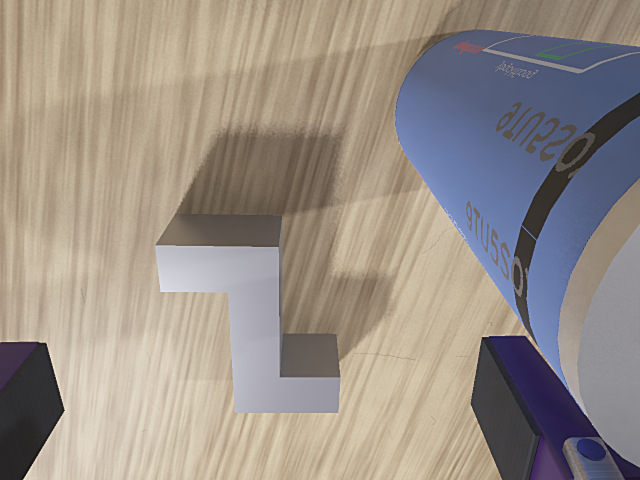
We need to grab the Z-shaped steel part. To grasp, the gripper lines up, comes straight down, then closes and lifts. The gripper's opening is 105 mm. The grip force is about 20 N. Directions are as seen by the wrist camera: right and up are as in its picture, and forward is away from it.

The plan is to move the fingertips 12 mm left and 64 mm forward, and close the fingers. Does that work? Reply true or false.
true

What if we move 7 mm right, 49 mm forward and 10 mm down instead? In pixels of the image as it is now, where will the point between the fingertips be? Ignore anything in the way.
(301, 365)

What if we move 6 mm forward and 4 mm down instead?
(270, 383)
